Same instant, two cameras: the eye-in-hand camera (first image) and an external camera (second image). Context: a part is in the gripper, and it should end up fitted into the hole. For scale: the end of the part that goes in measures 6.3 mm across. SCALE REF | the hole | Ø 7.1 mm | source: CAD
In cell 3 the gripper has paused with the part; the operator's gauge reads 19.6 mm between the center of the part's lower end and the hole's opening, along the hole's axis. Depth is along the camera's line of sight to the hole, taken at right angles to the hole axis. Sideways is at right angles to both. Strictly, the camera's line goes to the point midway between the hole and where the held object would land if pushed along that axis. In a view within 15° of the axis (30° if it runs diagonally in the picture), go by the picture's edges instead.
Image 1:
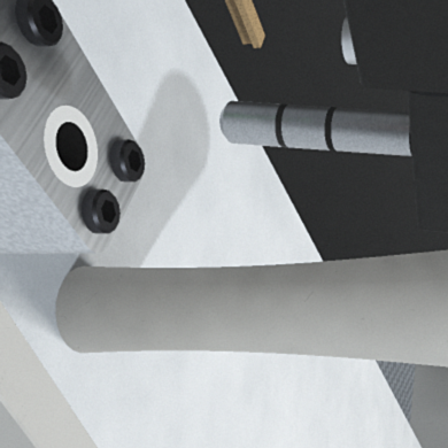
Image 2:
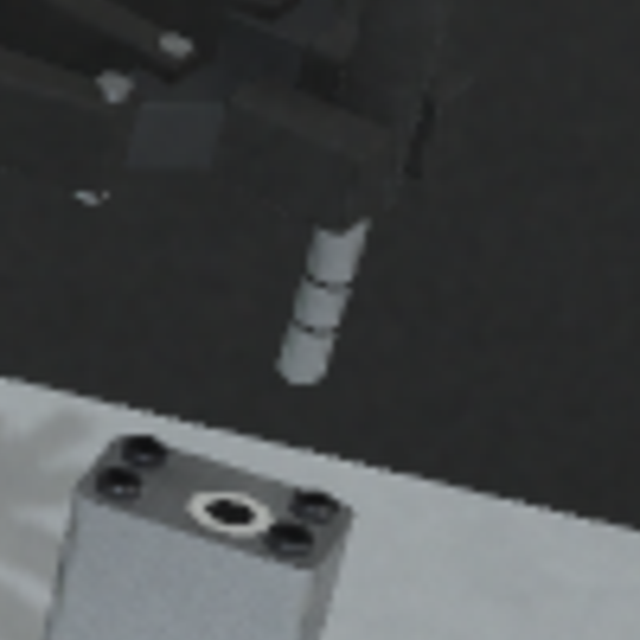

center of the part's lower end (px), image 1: (226,121)
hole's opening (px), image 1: (72,146)
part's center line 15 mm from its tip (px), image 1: (321,128)
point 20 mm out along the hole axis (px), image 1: (205,143)
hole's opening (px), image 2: (230,512)
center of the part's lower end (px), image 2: (299,375)
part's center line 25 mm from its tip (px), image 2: (343,225)
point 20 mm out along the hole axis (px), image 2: (260,390)
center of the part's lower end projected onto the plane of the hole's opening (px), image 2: (269,494)
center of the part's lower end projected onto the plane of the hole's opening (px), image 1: (104,125)
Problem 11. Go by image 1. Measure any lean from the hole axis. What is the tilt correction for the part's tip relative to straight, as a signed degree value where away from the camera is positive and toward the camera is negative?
-2°
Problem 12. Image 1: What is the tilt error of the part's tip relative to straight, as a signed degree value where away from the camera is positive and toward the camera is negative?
+2°
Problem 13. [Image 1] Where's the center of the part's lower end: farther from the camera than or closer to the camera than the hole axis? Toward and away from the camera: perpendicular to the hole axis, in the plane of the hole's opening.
farther
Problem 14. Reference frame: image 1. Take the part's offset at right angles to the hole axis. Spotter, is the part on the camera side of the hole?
No
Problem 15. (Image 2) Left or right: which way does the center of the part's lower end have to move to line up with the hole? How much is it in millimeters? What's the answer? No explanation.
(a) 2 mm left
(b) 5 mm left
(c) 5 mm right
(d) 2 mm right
b
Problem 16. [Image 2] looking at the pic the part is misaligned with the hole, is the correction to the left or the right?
to the left
